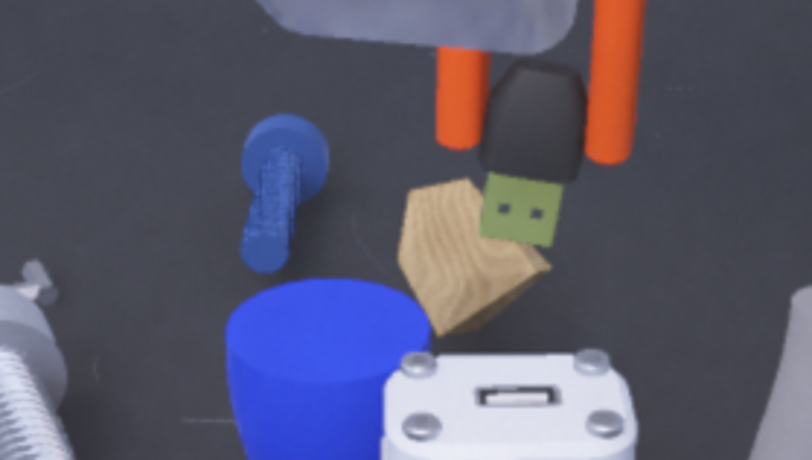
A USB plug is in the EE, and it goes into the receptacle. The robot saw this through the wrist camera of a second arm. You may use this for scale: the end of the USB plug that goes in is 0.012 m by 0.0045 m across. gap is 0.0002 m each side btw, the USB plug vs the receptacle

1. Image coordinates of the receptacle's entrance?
(517, 396)

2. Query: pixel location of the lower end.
(514, 236)

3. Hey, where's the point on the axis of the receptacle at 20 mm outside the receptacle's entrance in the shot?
(522, 286)

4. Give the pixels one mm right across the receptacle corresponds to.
6.3

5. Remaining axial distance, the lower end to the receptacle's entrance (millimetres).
19.8 mm

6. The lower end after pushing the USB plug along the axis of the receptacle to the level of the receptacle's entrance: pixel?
(511, 340)

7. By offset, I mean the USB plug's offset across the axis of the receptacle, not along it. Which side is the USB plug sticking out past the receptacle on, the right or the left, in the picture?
left

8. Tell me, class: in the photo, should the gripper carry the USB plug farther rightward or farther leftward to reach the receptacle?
It should carry it farther rightward.

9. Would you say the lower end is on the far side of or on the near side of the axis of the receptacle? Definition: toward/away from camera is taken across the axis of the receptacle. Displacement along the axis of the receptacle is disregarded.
far side

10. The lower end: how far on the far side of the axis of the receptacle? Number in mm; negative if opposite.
+17.1

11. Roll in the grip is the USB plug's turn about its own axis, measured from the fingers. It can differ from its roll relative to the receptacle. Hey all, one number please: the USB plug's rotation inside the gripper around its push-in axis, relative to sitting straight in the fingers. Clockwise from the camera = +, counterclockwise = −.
-7°

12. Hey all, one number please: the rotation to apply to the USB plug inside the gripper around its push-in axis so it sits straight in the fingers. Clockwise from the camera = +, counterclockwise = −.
7°

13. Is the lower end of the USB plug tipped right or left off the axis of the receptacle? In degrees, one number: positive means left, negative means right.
+8

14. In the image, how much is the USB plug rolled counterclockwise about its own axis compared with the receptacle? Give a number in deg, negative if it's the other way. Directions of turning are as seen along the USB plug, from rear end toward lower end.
-5
